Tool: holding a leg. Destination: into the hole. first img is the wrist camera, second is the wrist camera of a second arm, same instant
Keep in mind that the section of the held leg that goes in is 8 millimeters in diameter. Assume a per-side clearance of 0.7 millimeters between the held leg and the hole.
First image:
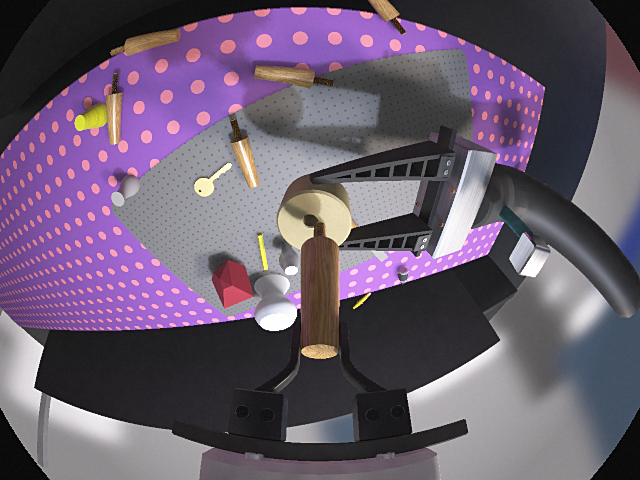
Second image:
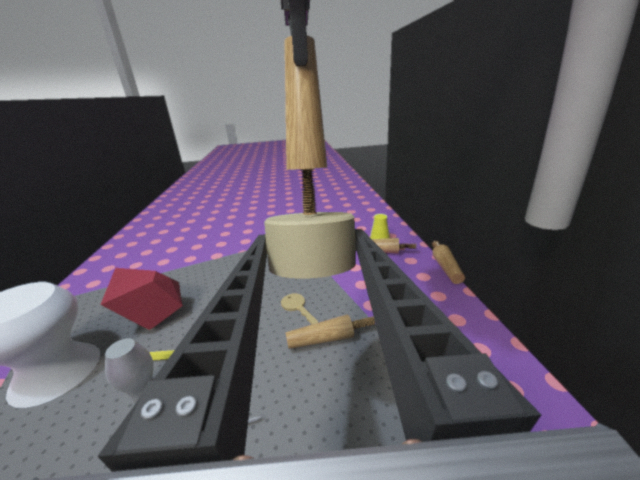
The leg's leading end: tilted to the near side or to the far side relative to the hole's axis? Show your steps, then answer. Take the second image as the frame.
Leading end at [309, 213]
50 mm back along its center line: [303, 114]
If it were straight, that would be at [303, 115]
The difference has a component of 1.4 px to the near side
At about 0.49 px/mm, that's 1.4 / 0.49 = 2.9 mm
Its rear end leans asin(2.9 / 50) = 3° that way, so its leading end points to the far side
Answer: far side
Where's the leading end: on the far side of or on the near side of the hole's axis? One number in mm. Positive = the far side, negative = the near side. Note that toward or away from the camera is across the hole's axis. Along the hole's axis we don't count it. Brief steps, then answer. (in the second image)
The second image: leading end at [309, 213], hole at [314, 215]
The first image: leading end at [320, 226], hole at [309, 221]
Let g be the gap along the axis, d the offset away from the second image's camera, and s the offset to the right in the second image
s ≈ -2.7 mm
In the second image it looks 1.0 mm out along the axis: 1.0 g + 0.09 d = 1.0
In the first image it looks 6.9 mm across the axis (right is positive): -0.99 d - 0.12 s = 6.9
Solving: g = 1.6 mm, d = -6.6 mm
Answer: -6.6
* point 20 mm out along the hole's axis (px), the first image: [306, 240]
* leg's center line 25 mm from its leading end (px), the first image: [320, 253]
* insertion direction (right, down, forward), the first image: [0.06, -0.62, 0.78]
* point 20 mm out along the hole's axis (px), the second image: [312, 178]
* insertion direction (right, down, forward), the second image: [0.05, 0.98, 0.17]
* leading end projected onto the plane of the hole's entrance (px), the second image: [309, 216]
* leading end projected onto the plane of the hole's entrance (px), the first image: [320, 225]
